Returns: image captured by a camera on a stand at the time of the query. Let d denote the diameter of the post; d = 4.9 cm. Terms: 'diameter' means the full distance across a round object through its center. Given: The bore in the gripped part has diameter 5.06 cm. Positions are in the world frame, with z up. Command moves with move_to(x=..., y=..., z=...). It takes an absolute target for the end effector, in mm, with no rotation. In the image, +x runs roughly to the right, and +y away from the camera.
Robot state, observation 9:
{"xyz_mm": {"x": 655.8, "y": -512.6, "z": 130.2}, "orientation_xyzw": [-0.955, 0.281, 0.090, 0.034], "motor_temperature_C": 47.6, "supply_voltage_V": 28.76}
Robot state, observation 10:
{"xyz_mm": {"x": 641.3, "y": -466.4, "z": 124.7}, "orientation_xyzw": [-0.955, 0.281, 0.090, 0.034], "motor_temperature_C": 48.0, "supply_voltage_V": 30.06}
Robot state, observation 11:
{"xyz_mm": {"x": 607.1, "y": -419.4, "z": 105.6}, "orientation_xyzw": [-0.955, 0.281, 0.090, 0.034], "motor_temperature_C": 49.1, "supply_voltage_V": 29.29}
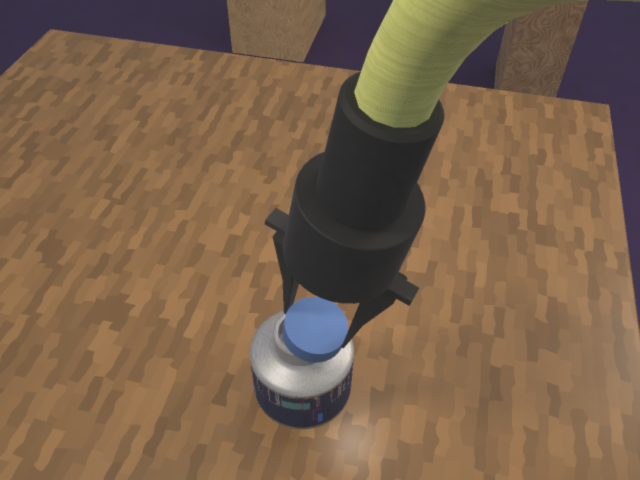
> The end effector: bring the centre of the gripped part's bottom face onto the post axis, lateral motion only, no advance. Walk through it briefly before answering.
Now at {"x": 607.1, "y": -419.4, "z": 105.6}
Move by {"x": -10.0, "y": 7.5, "z": 0.0}
x: 607.1 - 10.0 = 597.1
y: -419.4 + 7.5 = -411.9
z: 105.6 + 0.0 = 105.6
=> move_to(x=597.1, y=-411.9, z=105.6)
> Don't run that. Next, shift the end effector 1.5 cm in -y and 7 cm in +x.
move_to(x=677.1, y=-434.4, z=105.6)
